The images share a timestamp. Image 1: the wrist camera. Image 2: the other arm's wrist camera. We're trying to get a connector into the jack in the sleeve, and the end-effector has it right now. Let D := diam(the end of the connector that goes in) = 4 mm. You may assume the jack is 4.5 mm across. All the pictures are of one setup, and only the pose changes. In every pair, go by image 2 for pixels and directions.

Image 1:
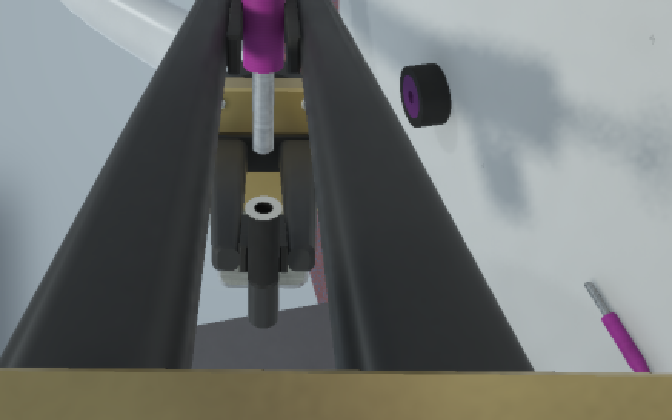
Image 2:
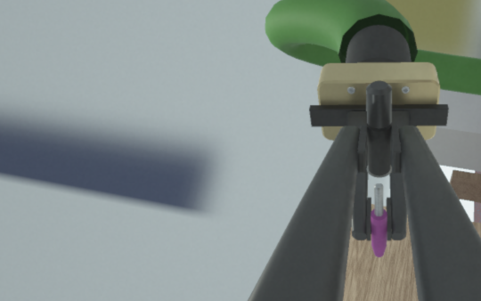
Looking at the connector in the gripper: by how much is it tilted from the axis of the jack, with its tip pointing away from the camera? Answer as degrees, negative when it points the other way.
0

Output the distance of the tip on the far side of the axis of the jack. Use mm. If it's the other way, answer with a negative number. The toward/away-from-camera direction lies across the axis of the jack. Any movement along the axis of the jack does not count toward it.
19.8

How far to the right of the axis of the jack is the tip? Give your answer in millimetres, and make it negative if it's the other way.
-0.2

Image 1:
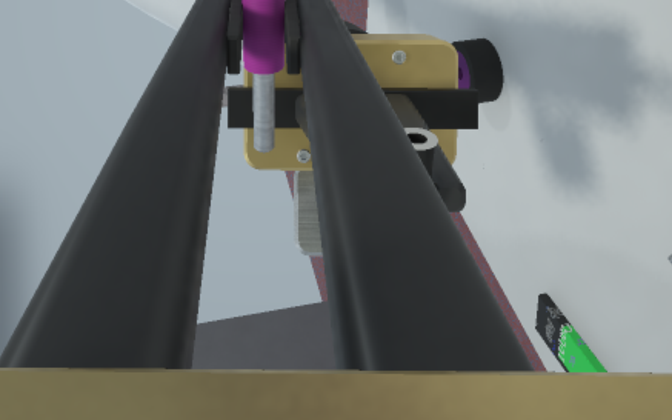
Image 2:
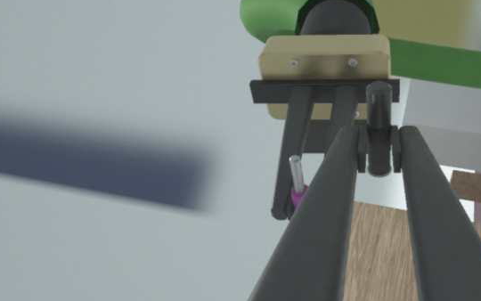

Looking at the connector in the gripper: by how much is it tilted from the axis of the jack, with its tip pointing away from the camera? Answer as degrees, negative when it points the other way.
-2

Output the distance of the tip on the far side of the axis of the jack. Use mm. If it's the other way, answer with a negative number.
14.9

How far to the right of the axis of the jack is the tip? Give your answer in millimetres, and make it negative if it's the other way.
-29.8

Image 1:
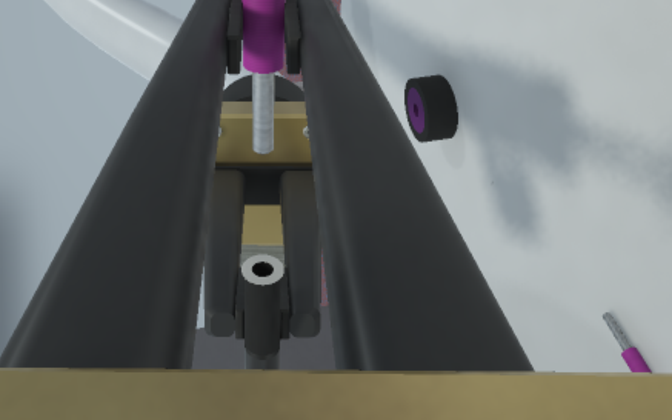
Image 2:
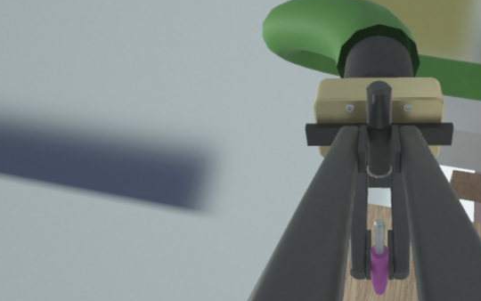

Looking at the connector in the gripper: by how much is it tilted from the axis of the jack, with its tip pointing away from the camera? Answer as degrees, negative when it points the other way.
0

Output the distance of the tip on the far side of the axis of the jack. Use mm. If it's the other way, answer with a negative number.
0.0

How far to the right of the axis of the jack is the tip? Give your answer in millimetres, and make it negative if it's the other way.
0.0

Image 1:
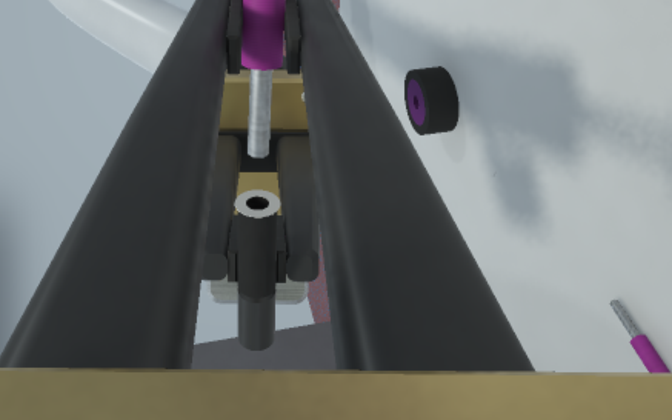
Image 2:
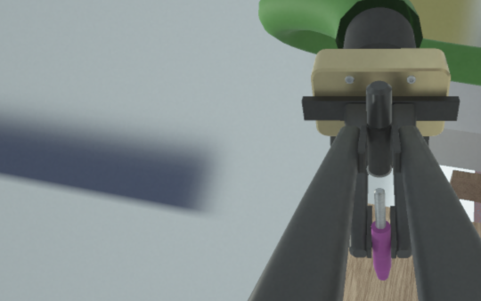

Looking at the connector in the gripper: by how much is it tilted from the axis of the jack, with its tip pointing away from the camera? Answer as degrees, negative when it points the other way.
5

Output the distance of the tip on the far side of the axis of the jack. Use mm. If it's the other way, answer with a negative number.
-0.1

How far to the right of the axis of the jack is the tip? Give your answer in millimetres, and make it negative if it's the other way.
0.0

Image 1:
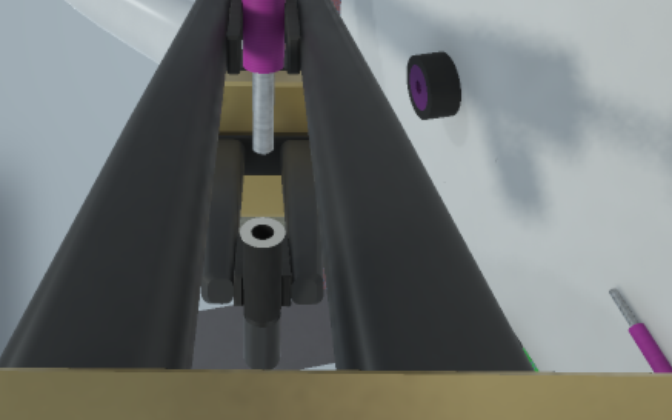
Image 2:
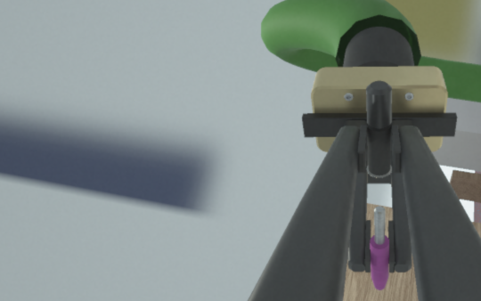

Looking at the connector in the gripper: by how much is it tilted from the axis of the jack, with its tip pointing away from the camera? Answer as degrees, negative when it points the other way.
1

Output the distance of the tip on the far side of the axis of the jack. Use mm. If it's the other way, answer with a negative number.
-4.2

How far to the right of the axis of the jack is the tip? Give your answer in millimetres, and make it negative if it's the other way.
0.1

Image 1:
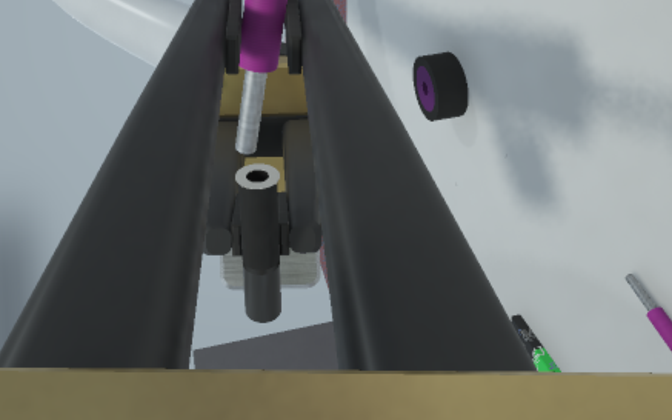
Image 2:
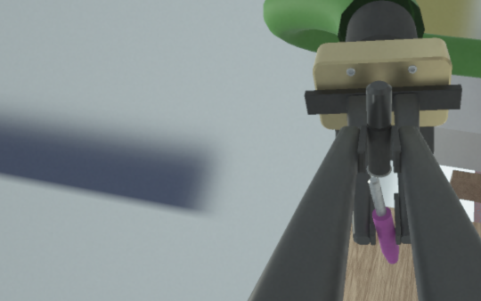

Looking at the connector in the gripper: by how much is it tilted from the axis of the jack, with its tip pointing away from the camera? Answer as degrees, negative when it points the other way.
0

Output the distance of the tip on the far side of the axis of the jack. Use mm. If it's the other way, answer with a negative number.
1.3

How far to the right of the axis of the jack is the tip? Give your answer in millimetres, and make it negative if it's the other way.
-2.1
